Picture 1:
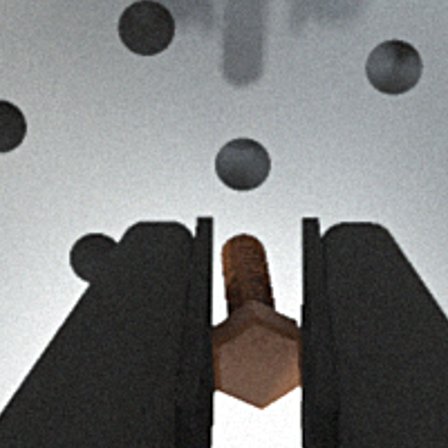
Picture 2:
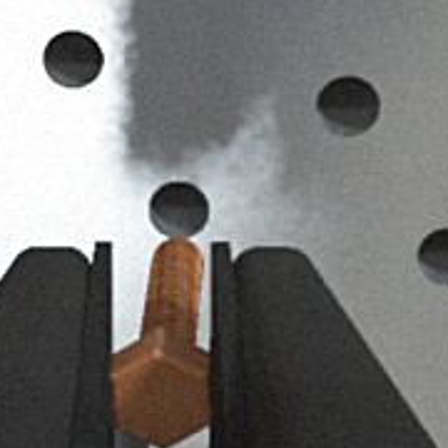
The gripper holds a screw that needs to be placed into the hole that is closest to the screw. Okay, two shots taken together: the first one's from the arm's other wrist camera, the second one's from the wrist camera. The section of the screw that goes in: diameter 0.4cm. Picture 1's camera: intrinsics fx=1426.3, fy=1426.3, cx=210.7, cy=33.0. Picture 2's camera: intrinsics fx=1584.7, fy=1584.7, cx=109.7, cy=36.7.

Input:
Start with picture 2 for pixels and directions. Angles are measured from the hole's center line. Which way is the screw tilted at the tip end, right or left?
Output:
Right
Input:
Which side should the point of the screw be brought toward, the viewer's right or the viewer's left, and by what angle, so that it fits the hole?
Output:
The viewer's left, 2°
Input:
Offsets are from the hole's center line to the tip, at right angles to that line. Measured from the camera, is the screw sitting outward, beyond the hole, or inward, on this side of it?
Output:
Inward
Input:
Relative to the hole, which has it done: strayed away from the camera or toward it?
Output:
toward
